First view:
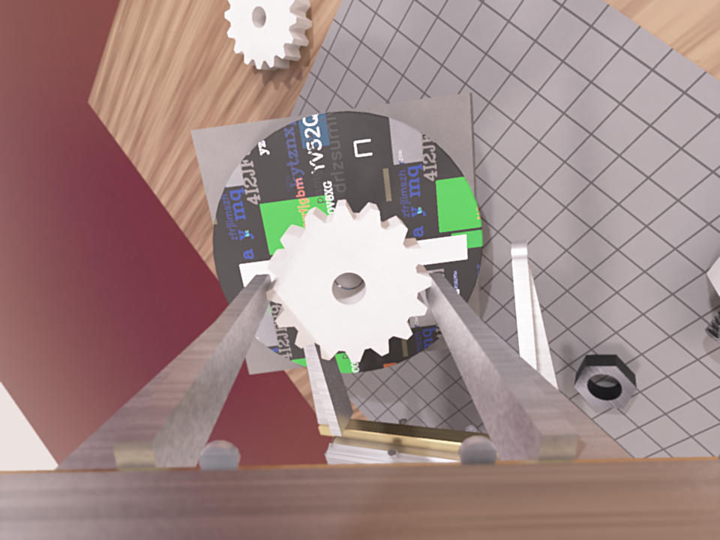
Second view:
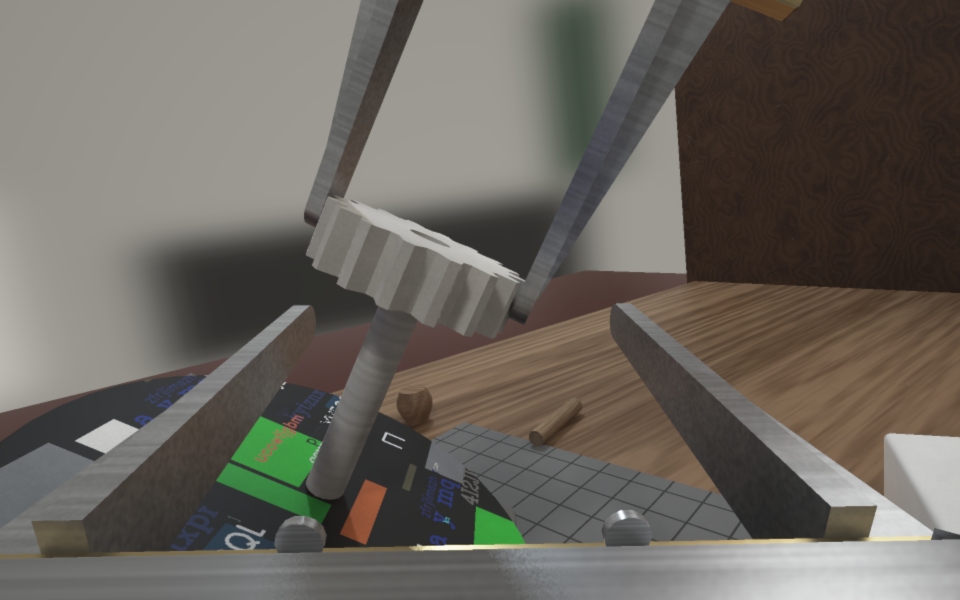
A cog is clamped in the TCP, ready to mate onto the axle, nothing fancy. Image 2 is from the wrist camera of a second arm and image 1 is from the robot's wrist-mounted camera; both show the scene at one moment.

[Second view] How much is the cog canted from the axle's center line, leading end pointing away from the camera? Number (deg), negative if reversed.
0

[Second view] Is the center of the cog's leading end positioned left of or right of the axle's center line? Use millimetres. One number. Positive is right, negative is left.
0
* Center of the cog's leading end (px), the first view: (348, 274)
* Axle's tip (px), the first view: (348, 274)
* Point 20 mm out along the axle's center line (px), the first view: (348, 293)
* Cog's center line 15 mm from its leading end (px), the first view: (349, 288)
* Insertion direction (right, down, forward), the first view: [-0.03, -0.30, 0.95]
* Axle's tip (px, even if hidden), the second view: (407, 291)
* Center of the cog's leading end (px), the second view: (408, 290)
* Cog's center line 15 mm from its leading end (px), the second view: (429, 241)
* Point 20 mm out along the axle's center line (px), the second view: (435, 225)
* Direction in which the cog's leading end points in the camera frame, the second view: [-0.41, 0.90, 0.16]
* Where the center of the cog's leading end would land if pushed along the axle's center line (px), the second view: (407, 291)
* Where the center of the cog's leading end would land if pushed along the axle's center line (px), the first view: (348, 274)
